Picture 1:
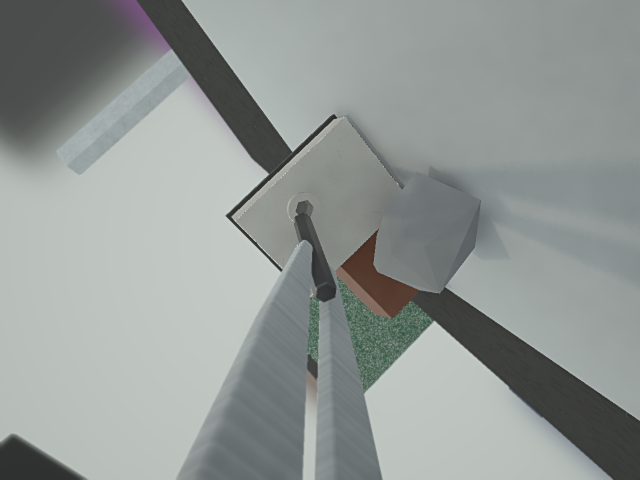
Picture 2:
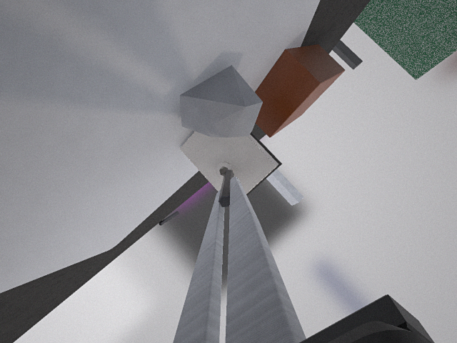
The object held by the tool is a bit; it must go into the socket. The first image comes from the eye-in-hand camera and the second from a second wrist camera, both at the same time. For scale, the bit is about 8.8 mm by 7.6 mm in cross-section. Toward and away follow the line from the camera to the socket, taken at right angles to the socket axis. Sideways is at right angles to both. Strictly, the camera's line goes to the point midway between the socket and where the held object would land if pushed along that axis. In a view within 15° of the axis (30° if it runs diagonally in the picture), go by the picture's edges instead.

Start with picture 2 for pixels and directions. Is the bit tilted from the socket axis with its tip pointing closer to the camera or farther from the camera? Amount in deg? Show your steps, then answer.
Tip at (229, 173)
50 mm back along its center line: (226, 193)
If it were straight, that would be at (207, 184)
The difference has a component of 12.8 px closer to the camera
At about 1.35 px/mm, that's 12.8 / 1.35 = 9.5 mm
Its tail end leans asin(9.5 / 50) = 11° that way, so its tip points farther from the camera
Answer: 11° farther
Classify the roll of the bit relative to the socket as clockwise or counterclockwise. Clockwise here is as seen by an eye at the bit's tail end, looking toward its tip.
Counterclockwise
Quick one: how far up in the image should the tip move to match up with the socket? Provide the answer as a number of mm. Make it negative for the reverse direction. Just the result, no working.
3.8
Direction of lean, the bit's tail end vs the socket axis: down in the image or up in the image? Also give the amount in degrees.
12° down
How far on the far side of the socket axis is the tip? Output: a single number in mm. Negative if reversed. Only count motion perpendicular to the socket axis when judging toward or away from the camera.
-4.0
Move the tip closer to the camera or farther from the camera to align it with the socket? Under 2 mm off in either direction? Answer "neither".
Farther
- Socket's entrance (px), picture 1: (304, 209)
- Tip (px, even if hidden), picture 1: (302, 220)
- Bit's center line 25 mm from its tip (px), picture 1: (309, 242)
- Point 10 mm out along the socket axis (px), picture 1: (310, 211)
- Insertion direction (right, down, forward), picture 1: [-0.29, -0.18, 0.94]
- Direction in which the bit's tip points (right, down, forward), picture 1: [-0.16, -0.43, 0.89]
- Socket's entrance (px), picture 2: (224, 171)
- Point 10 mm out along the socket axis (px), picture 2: (220, 173)
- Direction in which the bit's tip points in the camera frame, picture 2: [0.04, -0.28, 0.96]
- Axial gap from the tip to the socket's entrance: 1.9 mm
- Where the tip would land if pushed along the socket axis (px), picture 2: (229, 173)
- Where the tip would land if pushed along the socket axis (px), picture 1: (301, 220)
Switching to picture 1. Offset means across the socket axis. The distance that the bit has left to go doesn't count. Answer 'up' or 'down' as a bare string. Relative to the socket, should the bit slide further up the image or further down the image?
up
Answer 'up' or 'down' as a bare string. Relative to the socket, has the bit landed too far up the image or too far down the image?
down
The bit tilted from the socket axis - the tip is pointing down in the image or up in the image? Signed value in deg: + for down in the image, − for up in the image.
-17
